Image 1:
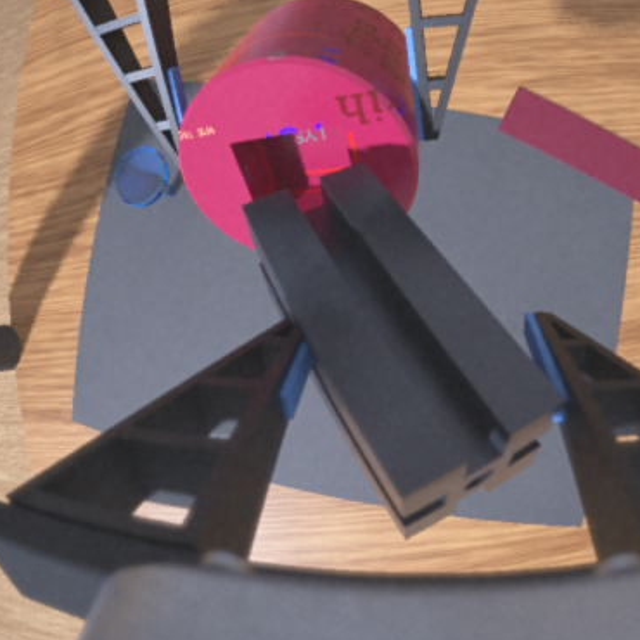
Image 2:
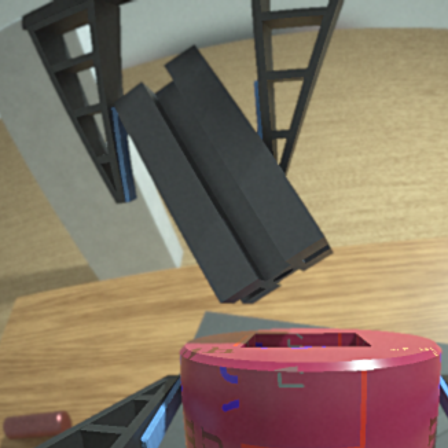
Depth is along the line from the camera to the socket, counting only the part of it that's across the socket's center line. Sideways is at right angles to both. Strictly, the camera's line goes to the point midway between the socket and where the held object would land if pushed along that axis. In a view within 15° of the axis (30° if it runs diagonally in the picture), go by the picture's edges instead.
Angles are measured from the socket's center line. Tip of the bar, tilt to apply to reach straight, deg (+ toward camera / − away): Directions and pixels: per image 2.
-8°
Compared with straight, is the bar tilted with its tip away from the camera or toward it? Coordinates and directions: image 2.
It's tilted with its tip toward the camera.
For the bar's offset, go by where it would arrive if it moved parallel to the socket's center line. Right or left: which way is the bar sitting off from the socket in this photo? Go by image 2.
left
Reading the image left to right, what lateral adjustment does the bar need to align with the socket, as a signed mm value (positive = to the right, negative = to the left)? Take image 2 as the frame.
+6 mm
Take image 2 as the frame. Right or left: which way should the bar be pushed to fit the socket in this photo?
It should be pushed to the right.
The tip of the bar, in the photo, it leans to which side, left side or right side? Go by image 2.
right
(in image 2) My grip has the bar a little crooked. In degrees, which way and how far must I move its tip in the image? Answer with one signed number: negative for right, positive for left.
31°
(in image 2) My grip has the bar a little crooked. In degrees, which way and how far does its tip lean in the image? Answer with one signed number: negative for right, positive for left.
-31°
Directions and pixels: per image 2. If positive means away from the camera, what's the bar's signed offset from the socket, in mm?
+3 mm
